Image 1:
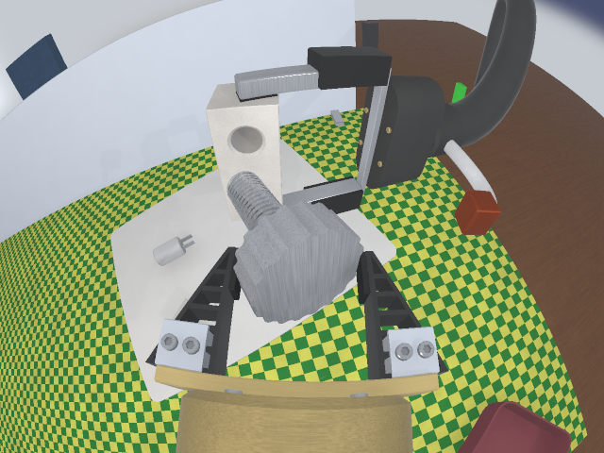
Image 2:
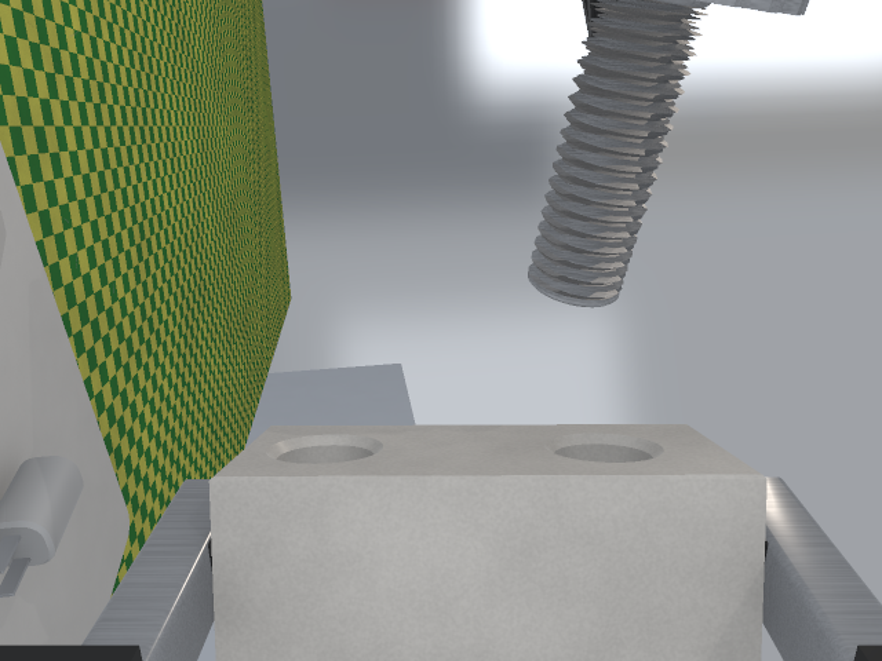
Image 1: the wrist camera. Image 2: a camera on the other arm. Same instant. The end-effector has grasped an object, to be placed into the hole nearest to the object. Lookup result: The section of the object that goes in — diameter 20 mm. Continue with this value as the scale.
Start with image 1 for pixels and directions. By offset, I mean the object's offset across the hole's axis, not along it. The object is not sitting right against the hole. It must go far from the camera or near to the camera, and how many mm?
Near to the camera, by 6.6 mm.

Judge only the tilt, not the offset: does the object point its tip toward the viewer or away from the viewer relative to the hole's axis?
Away

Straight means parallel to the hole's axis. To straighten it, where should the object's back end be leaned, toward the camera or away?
It should be leaned away from the camera.

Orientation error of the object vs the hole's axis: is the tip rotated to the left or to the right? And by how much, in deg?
22° left
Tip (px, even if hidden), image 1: [243, 186]
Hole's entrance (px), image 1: [246, 142]
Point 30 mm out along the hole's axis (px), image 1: [242, 172]
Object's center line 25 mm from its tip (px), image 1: [259, 210]
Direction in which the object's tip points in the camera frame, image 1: [-0.48, -0.57, 0.66]
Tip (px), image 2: [572, 286]
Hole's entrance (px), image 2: [603, 446]
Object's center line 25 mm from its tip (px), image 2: [604, 169]
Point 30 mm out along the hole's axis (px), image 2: [604, 305]
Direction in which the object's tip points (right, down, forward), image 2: [-0.15, 0.85, 0.50]
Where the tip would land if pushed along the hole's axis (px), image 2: [571, 446]
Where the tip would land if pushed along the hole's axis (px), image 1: [247, 150]

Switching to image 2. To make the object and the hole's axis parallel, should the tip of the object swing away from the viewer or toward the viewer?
Toward

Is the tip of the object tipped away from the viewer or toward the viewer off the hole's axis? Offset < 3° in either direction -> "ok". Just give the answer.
Away

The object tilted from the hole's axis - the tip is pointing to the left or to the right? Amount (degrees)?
14° left

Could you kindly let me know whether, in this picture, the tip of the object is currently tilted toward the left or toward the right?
The tip is tilted toward the left.

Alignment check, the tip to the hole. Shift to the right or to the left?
Right

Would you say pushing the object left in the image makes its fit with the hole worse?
Yes
